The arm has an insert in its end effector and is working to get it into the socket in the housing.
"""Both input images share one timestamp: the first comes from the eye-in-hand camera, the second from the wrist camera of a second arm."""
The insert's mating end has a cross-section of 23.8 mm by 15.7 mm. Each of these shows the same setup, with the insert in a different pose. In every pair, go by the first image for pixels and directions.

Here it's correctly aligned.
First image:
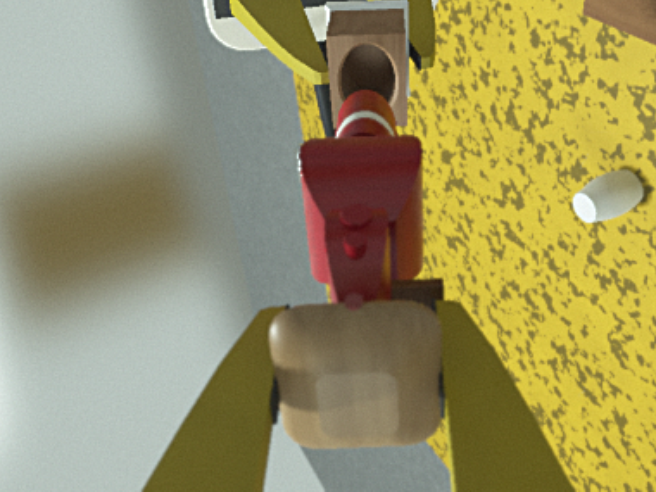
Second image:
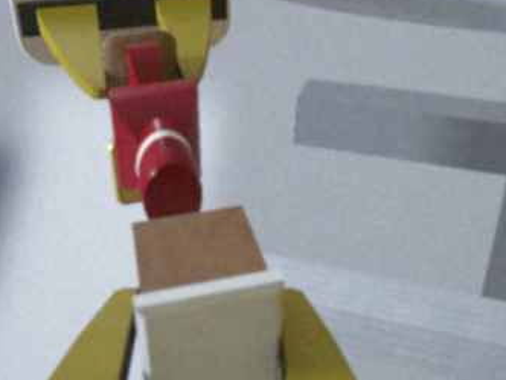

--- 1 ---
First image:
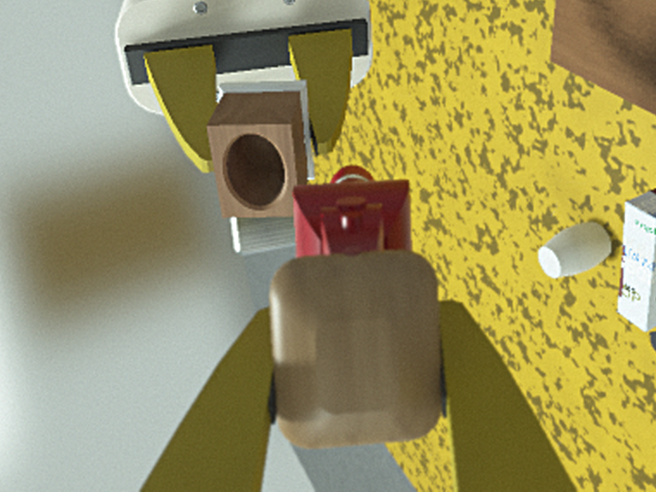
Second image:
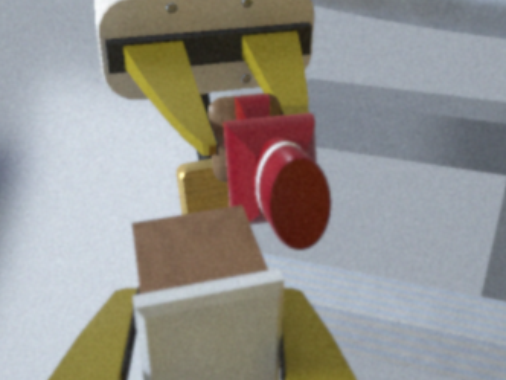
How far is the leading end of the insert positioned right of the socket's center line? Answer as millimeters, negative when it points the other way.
28.6
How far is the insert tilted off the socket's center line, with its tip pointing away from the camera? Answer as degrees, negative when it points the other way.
20
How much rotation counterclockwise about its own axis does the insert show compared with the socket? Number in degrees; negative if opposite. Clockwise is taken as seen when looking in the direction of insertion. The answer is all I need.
0

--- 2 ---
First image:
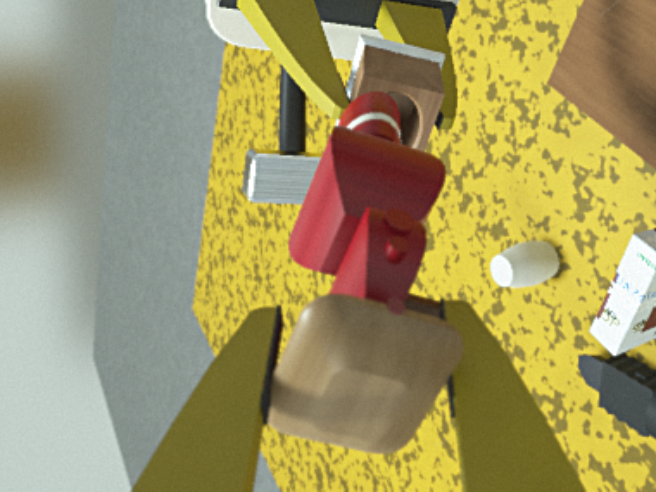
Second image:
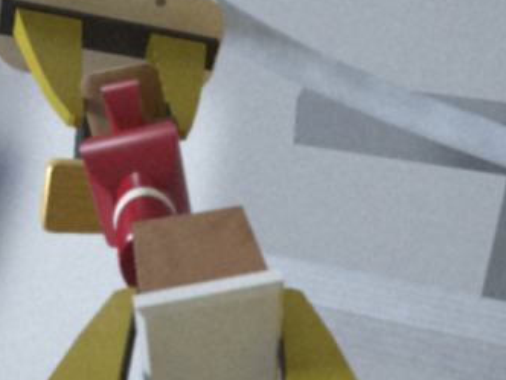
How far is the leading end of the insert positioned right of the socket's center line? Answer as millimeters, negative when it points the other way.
-5.9
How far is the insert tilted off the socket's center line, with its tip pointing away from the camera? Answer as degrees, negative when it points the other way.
0
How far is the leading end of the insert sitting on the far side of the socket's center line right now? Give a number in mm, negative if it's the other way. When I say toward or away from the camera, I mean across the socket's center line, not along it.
-6.7
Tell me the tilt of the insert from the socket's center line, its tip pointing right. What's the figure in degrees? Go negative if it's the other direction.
0
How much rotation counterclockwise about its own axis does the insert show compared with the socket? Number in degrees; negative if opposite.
-6

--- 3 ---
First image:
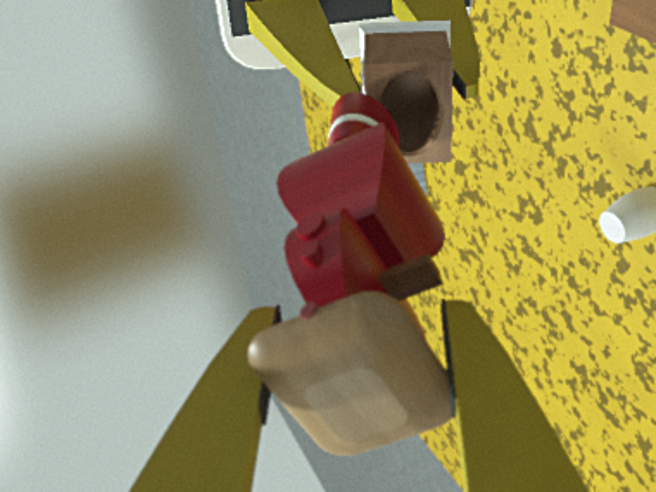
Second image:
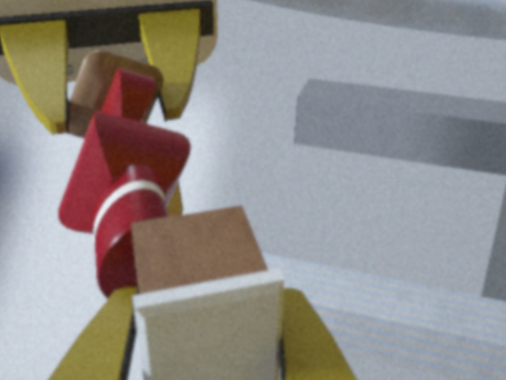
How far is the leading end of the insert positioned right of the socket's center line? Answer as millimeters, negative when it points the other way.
-11.5
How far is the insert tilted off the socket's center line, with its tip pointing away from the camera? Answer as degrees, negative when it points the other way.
0
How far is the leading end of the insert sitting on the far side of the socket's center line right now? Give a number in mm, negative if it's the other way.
2.1
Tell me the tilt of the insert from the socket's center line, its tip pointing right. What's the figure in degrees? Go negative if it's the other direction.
0
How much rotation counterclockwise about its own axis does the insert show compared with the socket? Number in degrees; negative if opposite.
25
